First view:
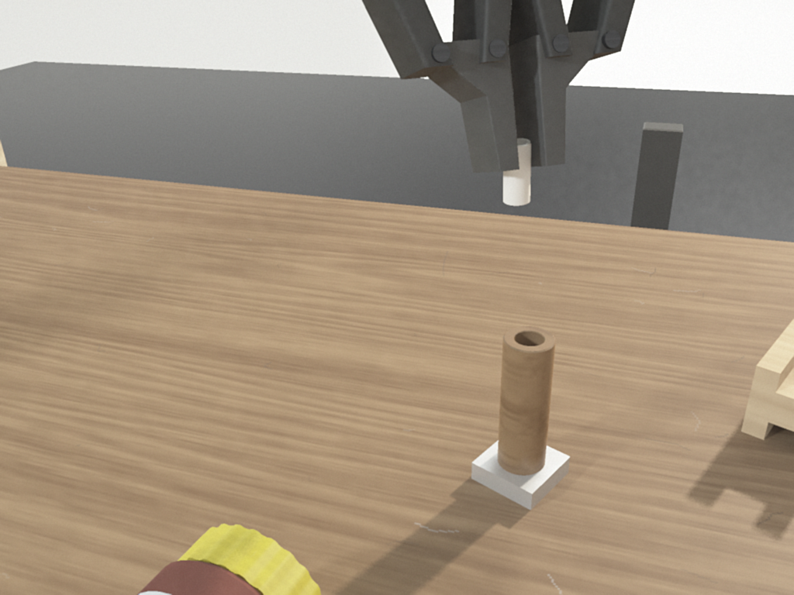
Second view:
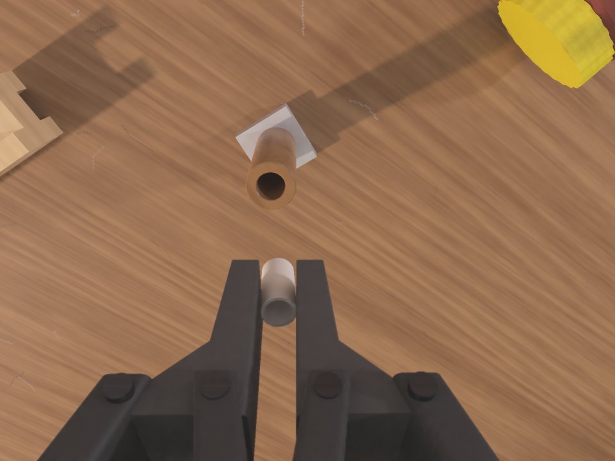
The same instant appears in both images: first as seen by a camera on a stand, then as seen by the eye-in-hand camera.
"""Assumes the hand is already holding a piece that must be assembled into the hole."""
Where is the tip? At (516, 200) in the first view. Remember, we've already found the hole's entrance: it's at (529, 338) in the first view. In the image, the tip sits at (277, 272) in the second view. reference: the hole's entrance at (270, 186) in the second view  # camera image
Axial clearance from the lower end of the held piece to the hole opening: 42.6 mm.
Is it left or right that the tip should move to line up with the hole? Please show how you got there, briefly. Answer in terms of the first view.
Tip at (516, 200), hole at (529, 338)
Gap along the axis ≈ 42.6 mm
Pushed straight in, it lands at (509, 330)
Its miss has a component of 20.0 px left
Scale that way ≈ 3.29 px/mm
Offset = 20.0 / 3.29 = 6.1 mm
Answer: Right

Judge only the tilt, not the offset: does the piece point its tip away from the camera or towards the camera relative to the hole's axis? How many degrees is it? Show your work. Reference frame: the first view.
Tip at (516, 200)
10 mm back along its center line: (516, 167)
If it were straight, that would be at (518, 166)
The difference has a component of 0.2 px towards the camera
At about 1.1 px/mm, that's 0.2 / 1.1 = 0.2 mm
Its back end leans asin(0.2 / 10) = 1° that way, so its tip points away from the camera
Answer: 1° away

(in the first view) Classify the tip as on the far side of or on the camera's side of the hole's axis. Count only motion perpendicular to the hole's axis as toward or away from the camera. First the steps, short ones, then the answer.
The first view: tip at (516, 200), hole at (529, 338)
The second view: tip at (277, 272), hole at (270, 186)
Let g be the gap along the axis, d the offset away from the first view's camera, and s the offset to the right in the first view
s ≈ -6.1 mm
In the first view it looks 38.9 mm out along the axis: 0.86 g + 0.5 d + 0.01 s = 38.9
In the second view it looks 19.8 mm out along the axis: 0.34 g + 0.89 d - 0.29 s = 19.8
Solving: g = 43.1 mm, d = 3.8 mm
Answer: Far side
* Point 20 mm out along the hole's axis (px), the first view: (533, 279)
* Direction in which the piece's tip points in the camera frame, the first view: [0.06, 0.88, 0.47]
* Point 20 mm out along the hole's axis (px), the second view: (267, 210)
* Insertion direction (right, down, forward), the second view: [-0.02, -0.41, 0.91]
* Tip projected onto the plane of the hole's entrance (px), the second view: (282, 206)

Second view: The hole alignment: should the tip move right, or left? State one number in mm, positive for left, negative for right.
4.2

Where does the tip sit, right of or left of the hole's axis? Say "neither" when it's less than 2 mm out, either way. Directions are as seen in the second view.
Right

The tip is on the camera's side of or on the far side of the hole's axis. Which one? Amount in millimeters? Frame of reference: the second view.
6.1 mm to the far side

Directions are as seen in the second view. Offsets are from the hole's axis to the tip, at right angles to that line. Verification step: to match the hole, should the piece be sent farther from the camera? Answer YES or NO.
NO
